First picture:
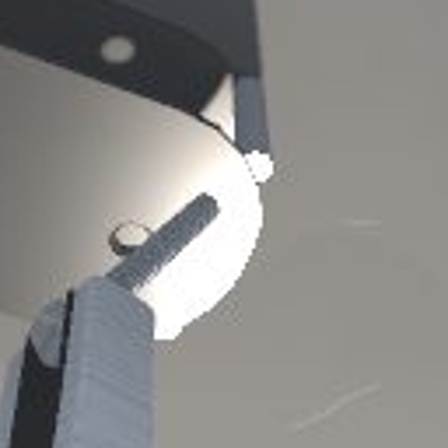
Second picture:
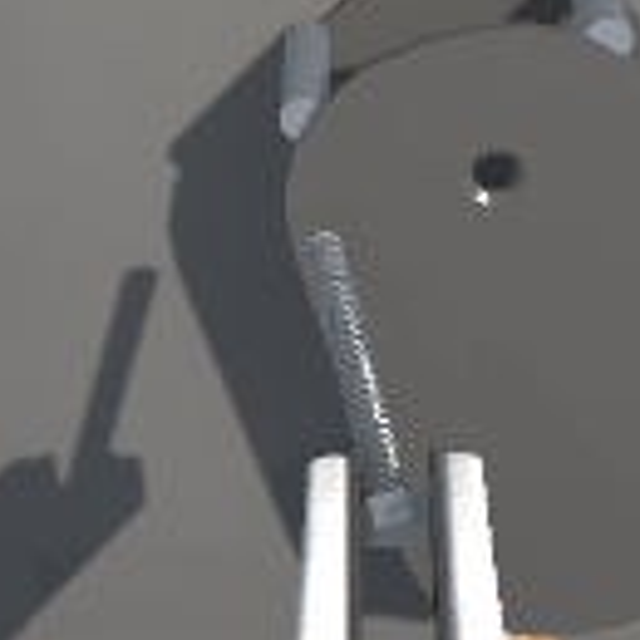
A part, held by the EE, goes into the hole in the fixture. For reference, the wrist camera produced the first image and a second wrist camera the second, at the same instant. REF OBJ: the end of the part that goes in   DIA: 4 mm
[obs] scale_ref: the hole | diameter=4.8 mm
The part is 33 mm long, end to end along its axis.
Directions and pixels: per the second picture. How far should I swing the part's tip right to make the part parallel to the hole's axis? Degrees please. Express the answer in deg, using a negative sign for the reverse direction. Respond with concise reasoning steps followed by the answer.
Tip at (321, 241)
30 mm back along its center line: (394, 511)
If it were straight, that would be at (315, 420)
The difference has a component of 68.8 px right
At about 10.87 px/mm, that's 68.8 / 10.87 = 6.3 mm
Its back end leans asin(6.3 / 30) = 12° that way, so its tip points left
So: 12
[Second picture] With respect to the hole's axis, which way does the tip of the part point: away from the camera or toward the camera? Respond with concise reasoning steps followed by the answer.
If it were straight, the part would be seen about 31° from end-on
It's seen about 62° from end-on
Its back end leans 62 - 31 = 31° away from the camera, so its tip points toward the camera
So: toward
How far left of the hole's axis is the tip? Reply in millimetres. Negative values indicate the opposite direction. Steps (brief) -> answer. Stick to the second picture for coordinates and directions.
Tip at (321, 241), hole at (494, 177)
Gap along the axis ≈ 10.6 mm
Pushed straight in, it lands at (322, 188)
Its miss has a component of 171.6 px left
Scale that way ≈ 9.43 px/mm
Offset = 171.6 / 9.43 = 18.2 mm
So: 18.2
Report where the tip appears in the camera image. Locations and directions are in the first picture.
(208, 206)
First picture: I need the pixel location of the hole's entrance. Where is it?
(132, 241)
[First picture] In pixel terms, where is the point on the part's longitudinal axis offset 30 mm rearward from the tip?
(66, 331)
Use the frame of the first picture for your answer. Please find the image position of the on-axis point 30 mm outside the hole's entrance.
(121, 412)
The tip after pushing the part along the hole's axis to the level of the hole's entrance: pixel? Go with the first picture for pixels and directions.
(206, 156)
